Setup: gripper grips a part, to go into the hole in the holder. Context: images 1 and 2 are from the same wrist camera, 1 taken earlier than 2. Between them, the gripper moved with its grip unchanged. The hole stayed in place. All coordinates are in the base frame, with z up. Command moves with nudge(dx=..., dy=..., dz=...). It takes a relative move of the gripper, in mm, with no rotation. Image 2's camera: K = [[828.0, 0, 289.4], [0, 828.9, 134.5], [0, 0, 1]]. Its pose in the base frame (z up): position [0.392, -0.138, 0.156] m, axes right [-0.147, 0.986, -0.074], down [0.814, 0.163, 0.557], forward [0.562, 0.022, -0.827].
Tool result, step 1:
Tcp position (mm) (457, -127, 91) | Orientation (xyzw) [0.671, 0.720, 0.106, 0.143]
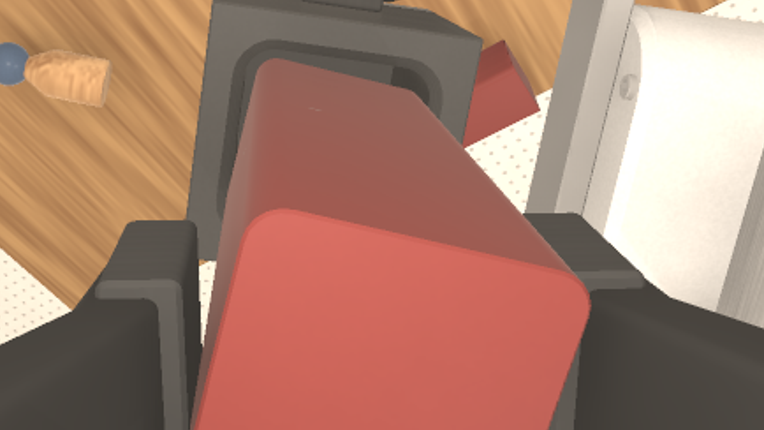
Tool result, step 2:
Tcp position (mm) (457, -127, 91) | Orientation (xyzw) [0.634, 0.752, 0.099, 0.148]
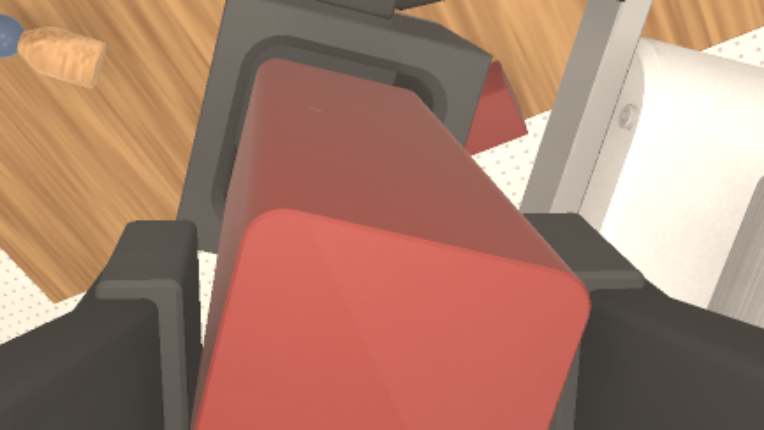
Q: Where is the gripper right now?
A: (457, -127, 91)
